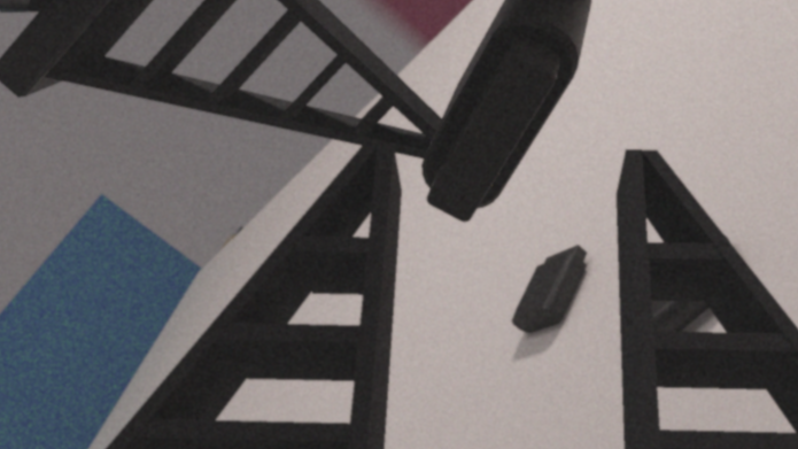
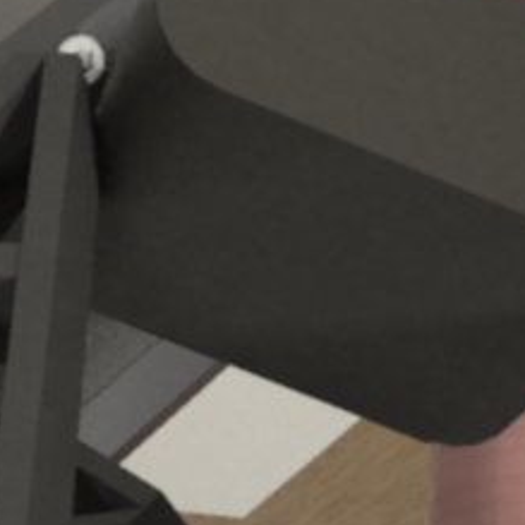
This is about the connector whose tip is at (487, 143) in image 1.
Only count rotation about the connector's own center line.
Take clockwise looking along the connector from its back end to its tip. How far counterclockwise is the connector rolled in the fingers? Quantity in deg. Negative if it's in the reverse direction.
-16
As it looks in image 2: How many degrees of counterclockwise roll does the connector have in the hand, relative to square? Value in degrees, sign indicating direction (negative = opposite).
-16
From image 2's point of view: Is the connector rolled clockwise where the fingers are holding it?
Yes
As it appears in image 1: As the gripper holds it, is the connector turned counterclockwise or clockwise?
Counterclockwise
